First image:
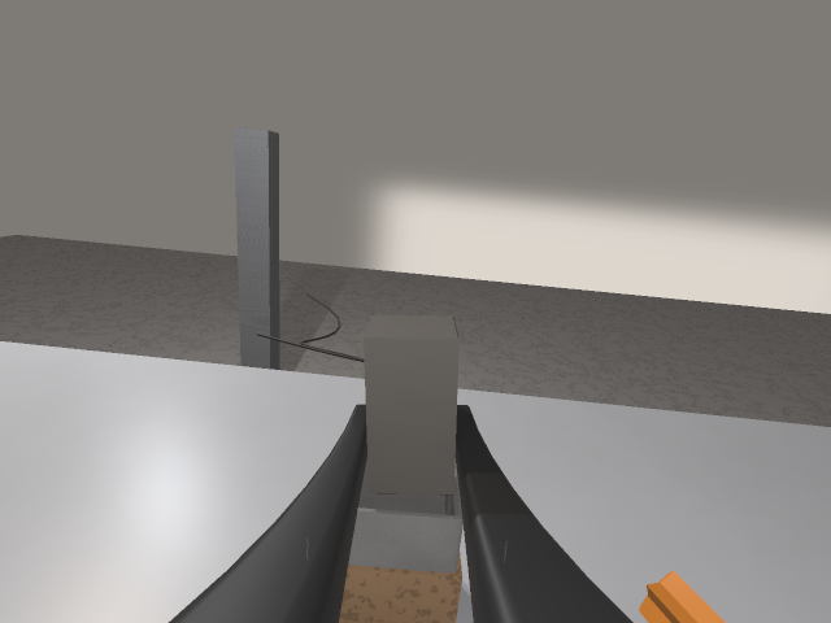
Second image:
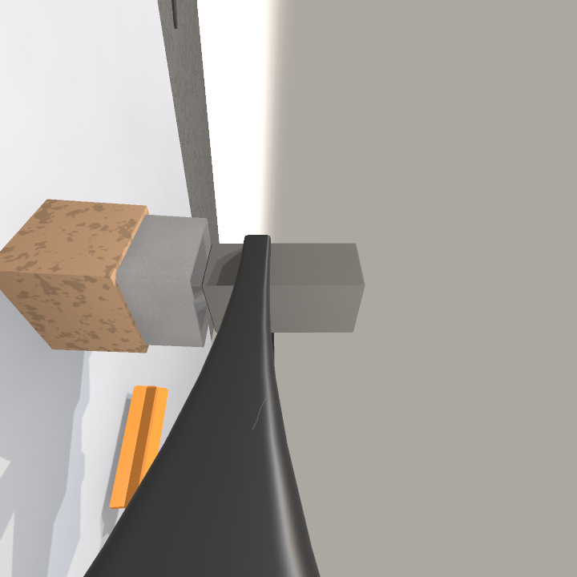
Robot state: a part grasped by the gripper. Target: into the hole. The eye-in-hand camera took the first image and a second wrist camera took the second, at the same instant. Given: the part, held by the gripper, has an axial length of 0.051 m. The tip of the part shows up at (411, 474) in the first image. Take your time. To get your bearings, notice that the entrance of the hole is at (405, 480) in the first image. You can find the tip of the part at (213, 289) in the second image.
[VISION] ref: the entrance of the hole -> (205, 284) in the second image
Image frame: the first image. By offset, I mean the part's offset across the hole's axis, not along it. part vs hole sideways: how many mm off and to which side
2 mm, right

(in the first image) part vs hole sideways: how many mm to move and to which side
2 mm, left

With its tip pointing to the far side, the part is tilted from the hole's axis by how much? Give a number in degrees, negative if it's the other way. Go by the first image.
0

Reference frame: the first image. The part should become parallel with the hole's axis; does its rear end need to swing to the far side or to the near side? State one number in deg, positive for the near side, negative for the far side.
0

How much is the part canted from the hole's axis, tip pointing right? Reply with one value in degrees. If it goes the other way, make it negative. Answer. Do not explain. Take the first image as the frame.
5

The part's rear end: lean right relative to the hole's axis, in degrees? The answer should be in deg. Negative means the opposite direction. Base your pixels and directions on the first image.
-5
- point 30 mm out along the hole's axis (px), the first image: (412, 397)
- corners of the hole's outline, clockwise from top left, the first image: (362, 452), (450, 460), (455, 512), (351, 503)
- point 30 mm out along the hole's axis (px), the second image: (289, 288)
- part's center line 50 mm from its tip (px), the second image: (353, 288)
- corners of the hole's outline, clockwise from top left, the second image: (206, 226), (214, 287), (204, 339), (191, 280)
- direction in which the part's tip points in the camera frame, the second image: [-1.00, 0.00, 0.00]
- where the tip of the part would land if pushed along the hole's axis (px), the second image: (205, 288)
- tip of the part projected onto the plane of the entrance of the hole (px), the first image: (411, 481)
